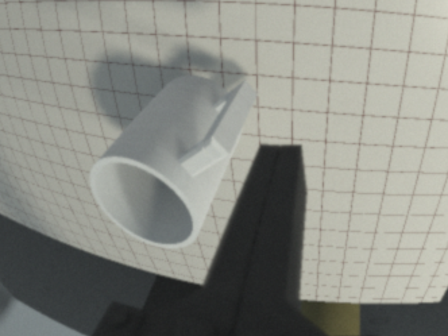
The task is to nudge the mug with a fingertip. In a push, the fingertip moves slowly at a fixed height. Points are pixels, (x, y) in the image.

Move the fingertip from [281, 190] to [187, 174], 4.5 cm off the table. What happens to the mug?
It slides, and turns clockwise by about 45° (seen from above).
